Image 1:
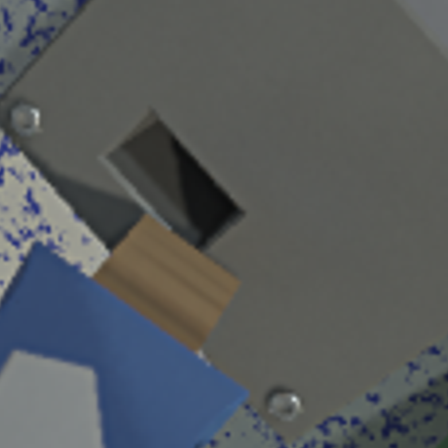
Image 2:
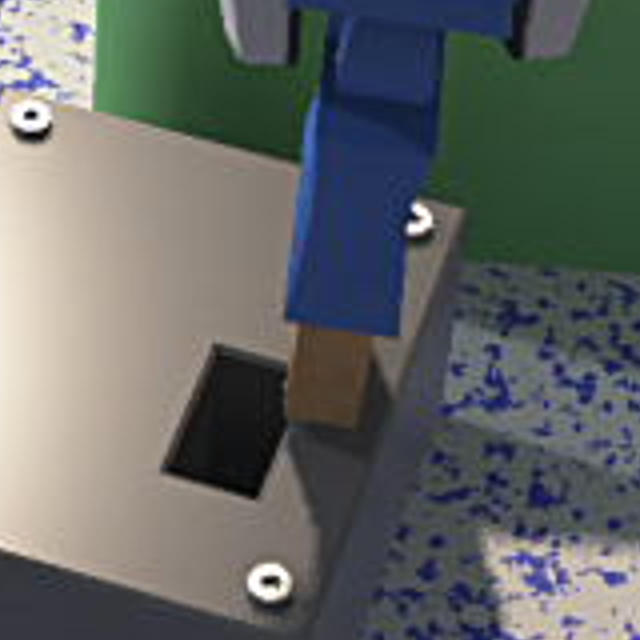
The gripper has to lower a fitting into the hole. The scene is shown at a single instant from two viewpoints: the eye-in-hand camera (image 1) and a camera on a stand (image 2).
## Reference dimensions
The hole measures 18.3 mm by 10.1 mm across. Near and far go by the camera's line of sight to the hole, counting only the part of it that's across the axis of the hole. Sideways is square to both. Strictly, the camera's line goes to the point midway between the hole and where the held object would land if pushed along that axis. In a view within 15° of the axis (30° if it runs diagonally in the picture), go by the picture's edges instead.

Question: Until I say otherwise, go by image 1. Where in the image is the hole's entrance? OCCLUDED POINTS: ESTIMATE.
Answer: (170, 185)

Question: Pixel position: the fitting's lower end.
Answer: (181, 265)

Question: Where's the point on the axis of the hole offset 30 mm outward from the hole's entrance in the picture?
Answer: (70, 269)

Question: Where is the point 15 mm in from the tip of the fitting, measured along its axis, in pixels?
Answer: (141, 319)

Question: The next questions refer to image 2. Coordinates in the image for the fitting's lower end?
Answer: (324, 372)

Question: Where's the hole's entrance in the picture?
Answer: (237, 421)

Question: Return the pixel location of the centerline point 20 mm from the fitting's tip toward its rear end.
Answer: (349, 238)

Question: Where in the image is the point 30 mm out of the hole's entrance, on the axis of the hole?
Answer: (255, 228)

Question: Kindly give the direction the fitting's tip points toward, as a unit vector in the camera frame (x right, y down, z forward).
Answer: [-0.07, 0.77, 0.63]

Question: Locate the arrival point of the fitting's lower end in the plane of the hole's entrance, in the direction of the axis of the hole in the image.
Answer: (323, 377)

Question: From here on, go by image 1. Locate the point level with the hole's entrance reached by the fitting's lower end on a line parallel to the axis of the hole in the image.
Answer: (183, 263)

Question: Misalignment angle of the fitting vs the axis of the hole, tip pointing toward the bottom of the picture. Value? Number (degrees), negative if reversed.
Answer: -4

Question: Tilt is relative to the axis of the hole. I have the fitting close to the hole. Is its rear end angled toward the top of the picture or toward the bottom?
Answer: Bottom

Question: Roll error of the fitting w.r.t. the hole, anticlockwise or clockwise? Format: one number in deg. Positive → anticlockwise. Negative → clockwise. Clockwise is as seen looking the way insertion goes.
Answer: +12

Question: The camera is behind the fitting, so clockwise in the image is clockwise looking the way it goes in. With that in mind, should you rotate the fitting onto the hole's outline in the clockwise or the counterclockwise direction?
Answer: Rotate it in the clockwise direction.

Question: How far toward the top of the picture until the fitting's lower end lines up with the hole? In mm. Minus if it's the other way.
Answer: +9.1

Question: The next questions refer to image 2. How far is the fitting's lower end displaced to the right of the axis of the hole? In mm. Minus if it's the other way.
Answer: +8.7

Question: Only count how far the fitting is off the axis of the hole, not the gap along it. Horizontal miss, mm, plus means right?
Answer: 8.7 mm

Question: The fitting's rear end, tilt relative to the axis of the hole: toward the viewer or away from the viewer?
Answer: away

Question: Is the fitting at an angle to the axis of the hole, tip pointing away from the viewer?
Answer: no
